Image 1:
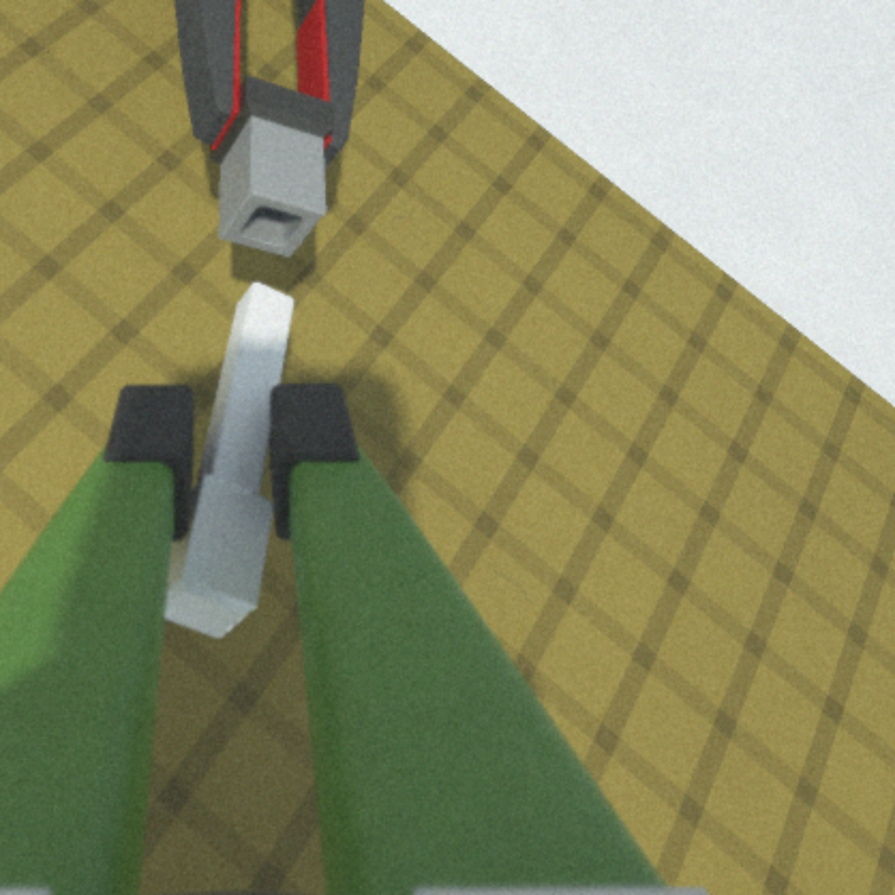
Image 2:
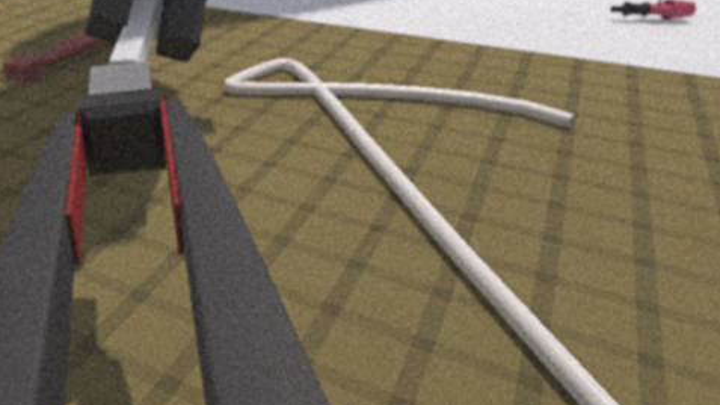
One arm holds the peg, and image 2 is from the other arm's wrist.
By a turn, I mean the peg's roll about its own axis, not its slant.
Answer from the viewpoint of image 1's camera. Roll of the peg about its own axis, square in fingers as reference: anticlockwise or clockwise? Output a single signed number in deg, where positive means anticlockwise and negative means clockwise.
-25.1
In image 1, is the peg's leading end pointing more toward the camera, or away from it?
Away
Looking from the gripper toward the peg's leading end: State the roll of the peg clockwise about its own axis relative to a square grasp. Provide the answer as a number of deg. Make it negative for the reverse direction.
25.1
